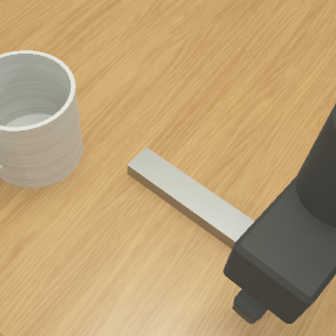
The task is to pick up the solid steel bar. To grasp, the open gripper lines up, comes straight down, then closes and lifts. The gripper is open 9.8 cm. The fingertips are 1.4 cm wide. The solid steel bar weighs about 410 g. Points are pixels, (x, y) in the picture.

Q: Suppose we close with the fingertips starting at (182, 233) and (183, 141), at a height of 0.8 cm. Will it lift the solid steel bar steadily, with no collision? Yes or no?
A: No
